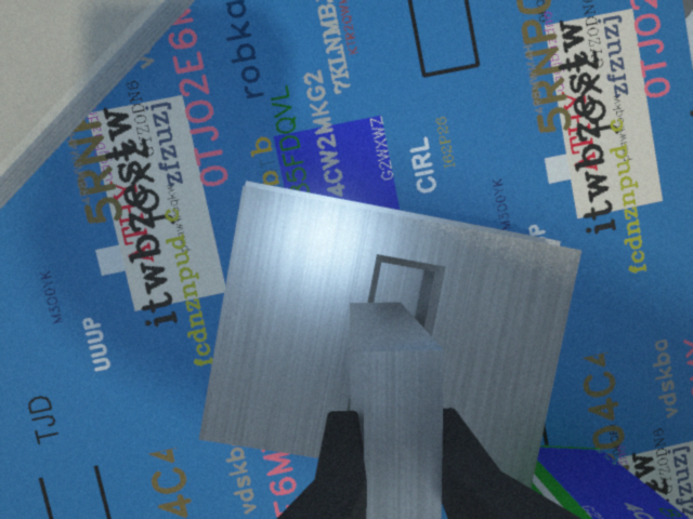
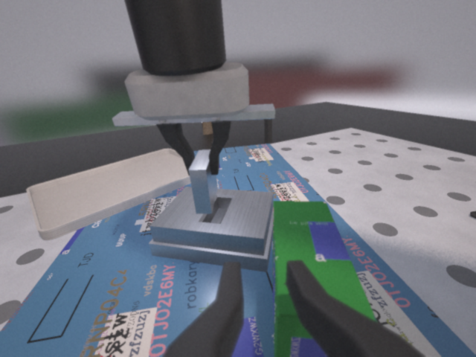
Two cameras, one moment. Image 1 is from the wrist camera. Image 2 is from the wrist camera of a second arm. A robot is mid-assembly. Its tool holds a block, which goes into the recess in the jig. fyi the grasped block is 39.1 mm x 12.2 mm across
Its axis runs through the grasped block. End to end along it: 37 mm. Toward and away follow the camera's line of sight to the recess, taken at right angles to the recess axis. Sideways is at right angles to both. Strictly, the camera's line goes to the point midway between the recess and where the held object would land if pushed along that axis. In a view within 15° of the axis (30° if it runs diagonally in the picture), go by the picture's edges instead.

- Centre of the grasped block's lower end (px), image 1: [375, 382]
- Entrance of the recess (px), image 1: [395, 343]
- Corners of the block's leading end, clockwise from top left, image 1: [349, 302], [400, 302], [399, 457], [350, 459]
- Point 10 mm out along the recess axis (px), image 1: [401, 354]
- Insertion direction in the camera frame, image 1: [-0.05, -0.06, 1.00]
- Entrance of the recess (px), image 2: [218, 207]
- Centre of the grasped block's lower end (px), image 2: [207, 199]
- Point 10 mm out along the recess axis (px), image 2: [217, 197]
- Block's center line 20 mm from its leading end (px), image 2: [204, 178]
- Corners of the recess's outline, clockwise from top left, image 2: [217, 195], [232, 196], [218, 222], [201, 220]
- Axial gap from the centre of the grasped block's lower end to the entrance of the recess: 11.6 mm
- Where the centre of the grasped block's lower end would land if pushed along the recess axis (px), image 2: [209, 211]
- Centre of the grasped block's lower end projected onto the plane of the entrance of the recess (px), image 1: [370, 367]

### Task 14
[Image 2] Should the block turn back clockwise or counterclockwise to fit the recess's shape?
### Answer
clockwise

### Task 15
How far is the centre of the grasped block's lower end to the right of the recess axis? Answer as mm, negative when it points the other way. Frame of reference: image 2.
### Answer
-7.9

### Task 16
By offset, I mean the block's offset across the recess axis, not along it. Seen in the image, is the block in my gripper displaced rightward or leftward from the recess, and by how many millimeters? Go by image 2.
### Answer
Leftward, 7.9 mm

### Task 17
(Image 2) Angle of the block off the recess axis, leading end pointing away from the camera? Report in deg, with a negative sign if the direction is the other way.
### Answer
+2.0

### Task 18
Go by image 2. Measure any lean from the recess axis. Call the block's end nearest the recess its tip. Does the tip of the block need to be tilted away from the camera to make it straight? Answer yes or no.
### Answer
no

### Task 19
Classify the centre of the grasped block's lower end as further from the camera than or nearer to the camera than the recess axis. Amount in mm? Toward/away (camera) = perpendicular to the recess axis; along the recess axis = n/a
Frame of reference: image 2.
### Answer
4.7 mm nearer
